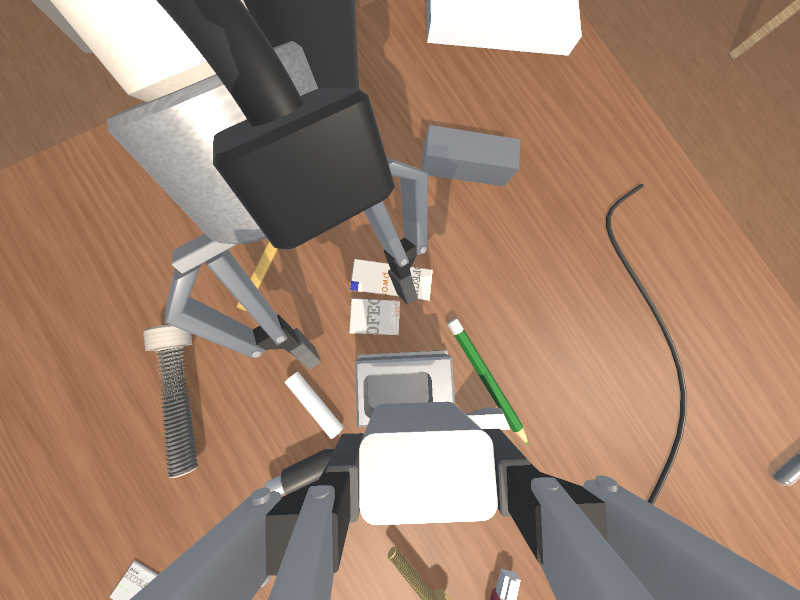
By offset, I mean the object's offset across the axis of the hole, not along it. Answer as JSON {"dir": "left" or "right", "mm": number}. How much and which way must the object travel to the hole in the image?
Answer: {"dir": "left", "mm": 9.0}

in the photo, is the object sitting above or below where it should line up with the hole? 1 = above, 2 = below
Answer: 2

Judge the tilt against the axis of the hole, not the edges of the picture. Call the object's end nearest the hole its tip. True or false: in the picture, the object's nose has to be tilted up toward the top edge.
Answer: True

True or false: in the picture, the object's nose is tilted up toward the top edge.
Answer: False
